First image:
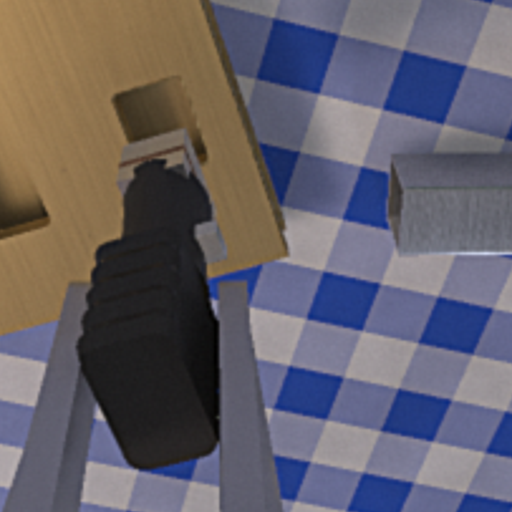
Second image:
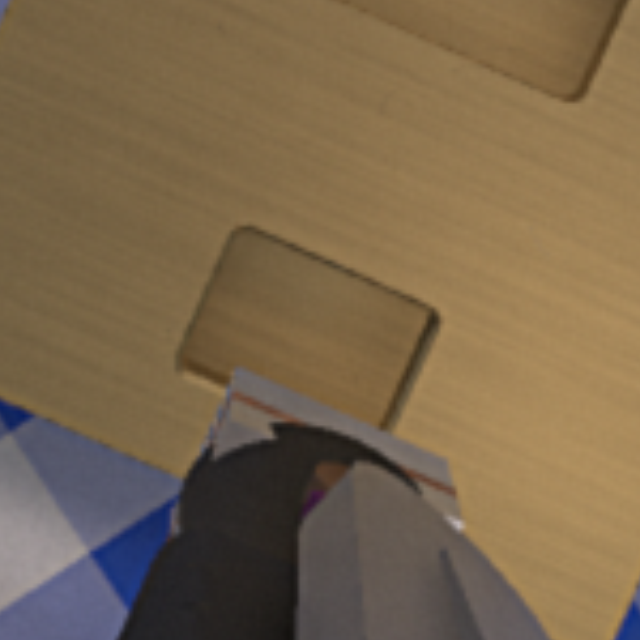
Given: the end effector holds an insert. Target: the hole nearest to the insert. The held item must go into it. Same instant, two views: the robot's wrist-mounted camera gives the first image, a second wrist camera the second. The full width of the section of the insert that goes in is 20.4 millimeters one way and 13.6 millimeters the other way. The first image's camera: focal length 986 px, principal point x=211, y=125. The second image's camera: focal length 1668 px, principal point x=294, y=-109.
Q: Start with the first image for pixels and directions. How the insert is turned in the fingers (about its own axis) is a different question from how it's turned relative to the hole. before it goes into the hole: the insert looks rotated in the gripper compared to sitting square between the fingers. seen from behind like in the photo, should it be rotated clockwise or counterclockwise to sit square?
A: clockwise
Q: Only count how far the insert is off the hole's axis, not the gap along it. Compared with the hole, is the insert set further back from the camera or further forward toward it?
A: Further forward
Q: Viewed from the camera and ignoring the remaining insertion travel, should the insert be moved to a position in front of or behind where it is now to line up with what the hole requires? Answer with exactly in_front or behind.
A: behind
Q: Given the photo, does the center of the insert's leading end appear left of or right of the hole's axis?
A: right
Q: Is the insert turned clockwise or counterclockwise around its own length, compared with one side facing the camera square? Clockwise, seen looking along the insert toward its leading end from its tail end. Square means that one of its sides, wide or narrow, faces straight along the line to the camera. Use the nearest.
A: counterclockwise
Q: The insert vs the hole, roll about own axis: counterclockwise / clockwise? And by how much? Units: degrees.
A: 0 deg
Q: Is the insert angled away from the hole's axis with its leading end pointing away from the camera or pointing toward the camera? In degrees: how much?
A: toward, 1 deg
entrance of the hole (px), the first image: x=162, y=129
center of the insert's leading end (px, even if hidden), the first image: x=170, y=175
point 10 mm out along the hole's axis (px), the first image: x=160, y=148
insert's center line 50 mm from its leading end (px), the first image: x=157, y=322
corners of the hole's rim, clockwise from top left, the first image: x=112, y=97, x=179, y=76, x=210, y=161, x=145, y=180
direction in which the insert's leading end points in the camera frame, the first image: [0.01, -0.44, 0.90]
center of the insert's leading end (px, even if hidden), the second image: x=310, y=479
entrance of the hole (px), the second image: x=307, y=342
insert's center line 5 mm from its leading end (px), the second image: x=311, y=499
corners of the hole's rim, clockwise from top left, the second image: x=239, y=227, x=438, y=316, x=375, y=456, x=176, y=368
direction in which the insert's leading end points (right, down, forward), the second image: [0.00, 0.01, 1.00]
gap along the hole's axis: 2.87 cm
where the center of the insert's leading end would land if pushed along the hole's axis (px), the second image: x=306, y=380
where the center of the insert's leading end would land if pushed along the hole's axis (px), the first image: x=175, y=119
